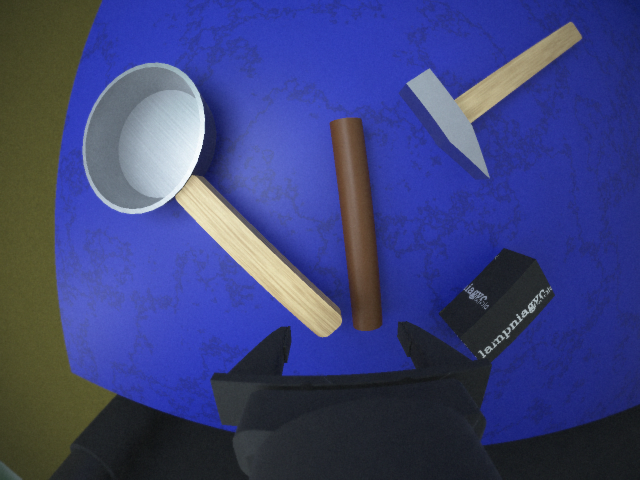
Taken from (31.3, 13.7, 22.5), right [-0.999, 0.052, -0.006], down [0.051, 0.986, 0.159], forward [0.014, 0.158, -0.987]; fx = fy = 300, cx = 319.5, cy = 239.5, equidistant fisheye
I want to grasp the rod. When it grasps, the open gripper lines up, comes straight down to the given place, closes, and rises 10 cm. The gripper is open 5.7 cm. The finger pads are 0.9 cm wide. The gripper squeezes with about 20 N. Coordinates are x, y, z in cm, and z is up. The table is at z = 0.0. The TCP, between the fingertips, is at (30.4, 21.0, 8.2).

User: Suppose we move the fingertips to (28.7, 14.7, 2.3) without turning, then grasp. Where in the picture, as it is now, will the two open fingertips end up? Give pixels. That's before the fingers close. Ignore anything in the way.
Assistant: (318, 206) and (400, 204)

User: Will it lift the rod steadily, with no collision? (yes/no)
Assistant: no
